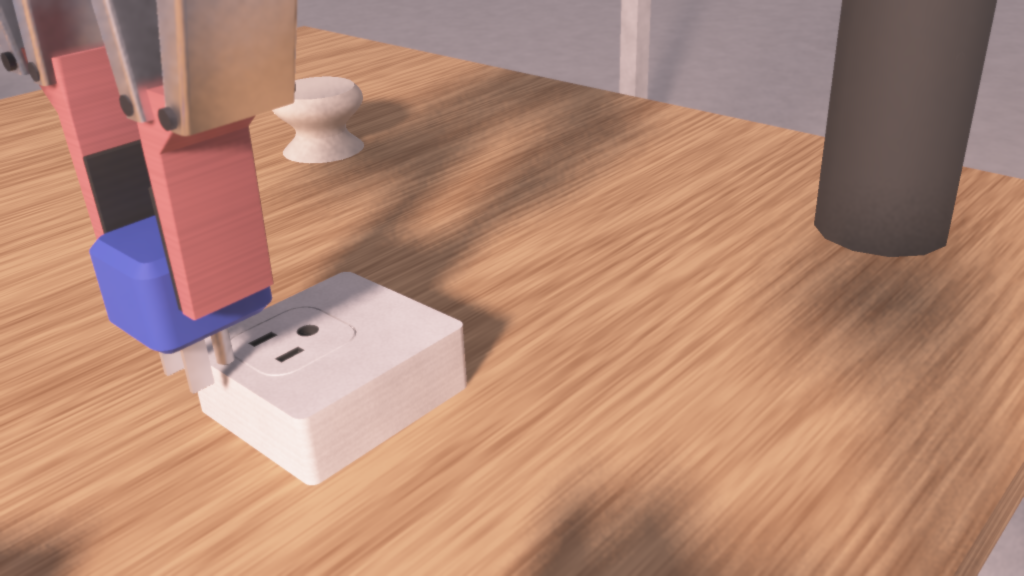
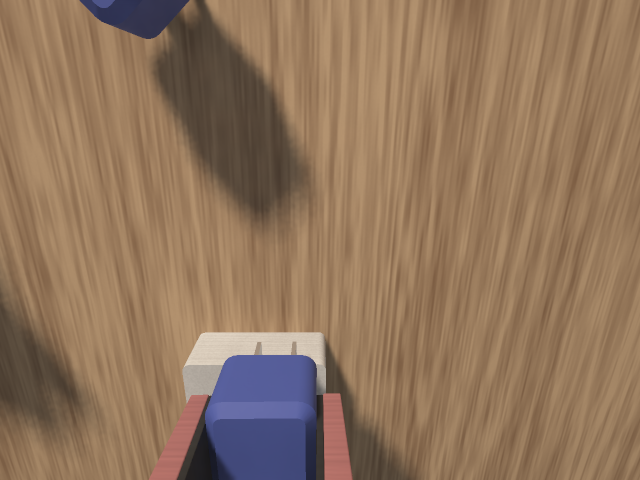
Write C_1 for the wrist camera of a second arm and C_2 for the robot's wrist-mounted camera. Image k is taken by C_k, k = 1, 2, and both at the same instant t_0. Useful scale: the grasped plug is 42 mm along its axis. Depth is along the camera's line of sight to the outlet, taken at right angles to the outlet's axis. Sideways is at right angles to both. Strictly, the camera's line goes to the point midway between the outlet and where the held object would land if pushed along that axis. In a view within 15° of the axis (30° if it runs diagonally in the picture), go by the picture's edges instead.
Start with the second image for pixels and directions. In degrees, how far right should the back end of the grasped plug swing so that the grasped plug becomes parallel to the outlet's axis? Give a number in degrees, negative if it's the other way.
0
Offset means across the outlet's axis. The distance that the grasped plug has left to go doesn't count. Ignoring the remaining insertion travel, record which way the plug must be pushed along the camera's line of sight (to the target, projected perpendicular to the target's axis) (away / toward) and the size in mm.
Away, 25.5 mm
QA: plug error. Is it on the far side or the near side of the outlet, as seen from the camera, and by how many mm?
Near side, 25.5 mm
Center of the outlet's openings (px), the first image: [291, 339]
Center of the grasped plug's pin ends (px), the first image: [206, 370]
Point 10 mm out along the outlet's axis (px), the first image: [285, 308]
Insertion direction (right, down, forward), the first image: [0.04, 0.87, 0.49]
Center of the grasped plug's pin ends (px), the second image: [277, 360]
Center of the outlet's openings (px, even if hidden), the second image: [273, 410]
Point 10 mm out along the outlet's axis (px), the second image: [270, 431]
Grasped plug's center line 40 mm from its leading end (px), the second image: [262, 454]
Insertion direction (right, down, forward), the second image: [-0.03, -0.33, 0.94]
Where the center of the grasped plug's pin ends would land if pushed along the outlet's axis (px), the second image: [278, 357]
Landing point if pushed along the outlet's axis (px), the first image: [208, 375]
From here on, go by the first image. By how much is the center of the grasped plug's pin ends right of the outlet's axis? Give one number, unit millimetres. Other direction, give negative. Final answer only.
-23.6
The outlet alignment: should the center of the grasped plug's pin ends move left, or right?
Right
